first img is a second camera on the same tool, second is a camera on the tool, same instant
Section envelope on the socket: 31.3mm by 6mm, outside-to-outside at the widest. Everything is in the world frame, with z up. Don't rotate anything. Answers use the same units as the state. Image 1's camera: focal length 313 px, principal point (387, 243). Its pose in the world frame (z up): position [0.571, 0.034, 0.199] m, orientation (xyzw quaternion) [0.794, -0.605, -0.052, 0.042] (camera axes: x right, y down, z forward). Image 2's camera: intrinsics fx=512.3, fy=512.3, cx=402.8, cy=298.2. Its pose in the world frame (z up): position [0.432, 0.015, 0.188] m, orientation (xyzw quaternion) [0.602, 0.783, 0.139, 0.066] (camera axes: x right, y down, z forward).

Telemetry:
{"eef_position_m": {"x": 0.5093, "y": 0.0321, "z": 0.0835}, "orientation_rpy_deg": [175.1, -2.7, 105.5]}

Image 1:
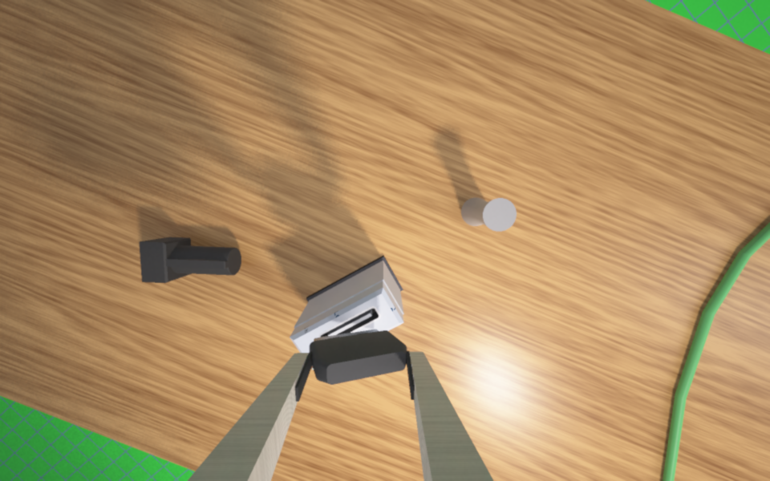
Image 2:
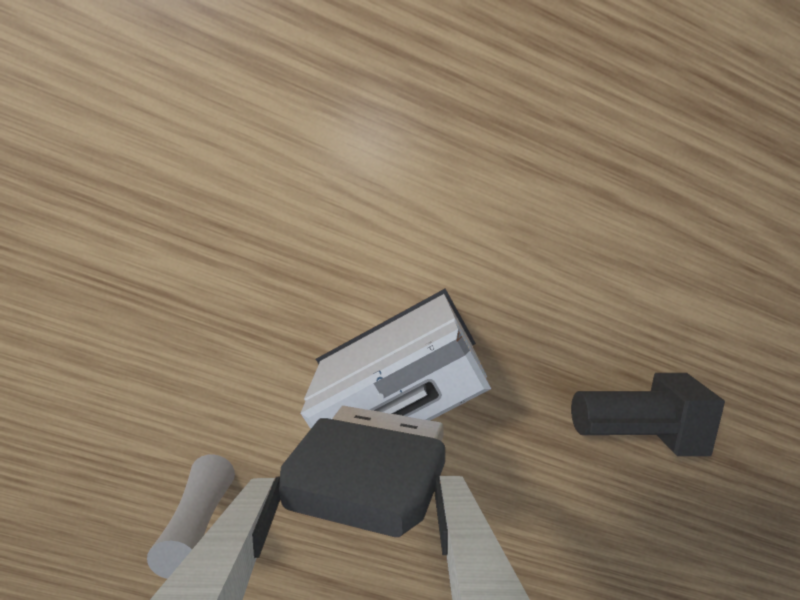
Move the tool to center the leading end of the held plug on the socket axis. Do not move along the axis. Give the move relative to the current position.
{"x": 0.0016, "y": 0.0000, "z": 0.0001}
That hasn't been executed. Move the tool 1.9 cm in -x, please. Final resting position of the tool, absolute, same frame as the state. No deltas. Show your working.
Now at {"x": 0.5093, "y": 0.0321, "z": 0.0835}
Move by {"x": -0.0190, "y": 0.0000, "z": 0.0000}
x: 0.5093 - 0.0190 = 0.4903
y: 0.0321 + 0.0000 = 0.0321
z: 0.0835 + 0.0000 = 0.0835
Answer: {"x": 0.4903, "y": 0.0321, "z": 0.0835}
